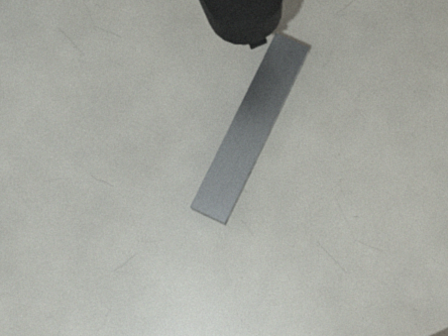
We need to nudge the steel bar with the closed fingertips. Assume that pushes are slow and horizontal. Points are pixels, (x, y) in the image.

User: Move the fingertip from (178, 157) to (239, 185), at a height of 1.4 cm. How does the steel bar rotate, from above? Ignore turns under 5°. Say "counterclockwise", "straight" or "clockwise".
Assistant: counterclockwise
